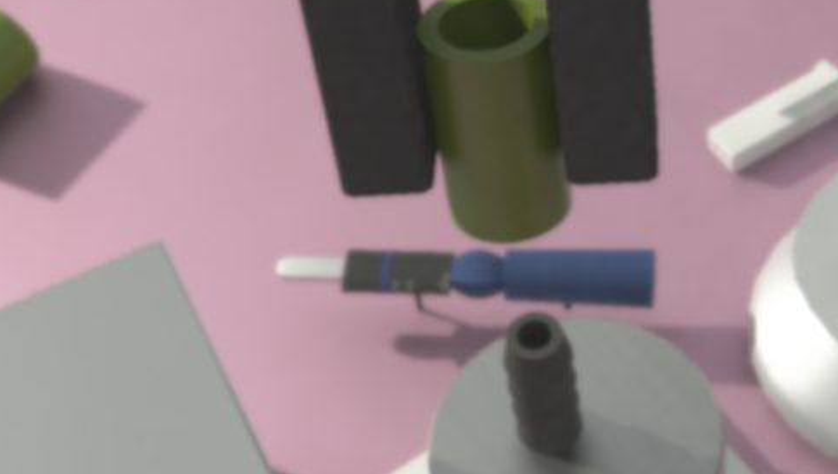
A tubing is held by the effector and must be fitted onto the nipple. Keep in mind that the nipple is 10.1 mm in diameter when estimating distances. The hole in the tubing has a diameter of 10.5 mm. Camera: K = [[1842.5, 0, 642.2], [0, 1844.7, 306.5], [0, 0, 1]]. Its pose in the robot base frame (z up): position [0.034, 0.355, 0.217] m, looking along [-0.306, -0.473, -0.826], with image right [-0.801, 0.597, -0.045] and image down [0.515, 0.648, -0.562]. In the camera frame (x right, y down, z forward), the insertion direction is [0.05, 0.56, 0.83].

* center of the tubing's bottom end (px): (511, 203)
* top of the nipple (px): (534, 335)
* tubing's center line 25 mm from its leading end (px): (486, 30)
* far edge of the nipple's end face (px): (530, 312)
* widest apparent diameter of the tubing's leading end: 125 px
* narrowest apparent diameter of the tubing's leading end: 80 px
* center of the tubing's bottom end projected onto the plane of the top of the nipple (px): (540, 378)
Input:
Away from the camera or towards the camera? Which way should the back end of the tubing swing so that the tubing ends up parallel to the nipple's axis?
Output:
towards
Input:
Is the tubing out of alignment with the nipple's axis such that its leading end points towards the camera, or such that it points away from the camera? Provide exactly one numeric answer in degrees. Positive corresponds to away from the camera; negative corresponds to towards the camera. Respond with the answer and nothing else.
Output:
-11.9
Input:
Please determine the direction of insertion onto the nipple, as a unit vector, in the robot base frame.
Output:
[0.00, 0.00, -1.00]
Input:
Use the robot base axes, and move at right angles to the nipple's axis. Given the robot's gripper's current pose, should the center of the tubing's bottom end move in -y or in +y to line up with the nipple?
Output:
-y
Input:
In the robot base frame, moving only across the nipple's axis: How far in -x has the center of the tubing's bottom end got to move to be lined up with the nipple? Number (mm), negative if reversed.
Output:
3.3
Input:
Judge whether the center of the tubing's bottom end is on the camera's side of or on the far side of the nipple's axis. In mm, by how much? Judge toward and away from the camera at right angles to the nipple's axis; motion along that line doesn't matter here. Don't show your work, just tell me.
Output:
camera's side, 7.2 mm
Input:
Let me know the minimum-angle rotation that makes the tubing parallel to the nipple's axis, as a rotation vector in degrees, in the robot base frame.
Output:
[-10, 6, 0]
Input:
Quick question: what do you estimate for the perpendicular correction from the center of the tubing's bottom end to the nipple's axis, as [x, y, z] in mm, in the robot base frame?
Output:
[-3.3, -6.4, 0.0]
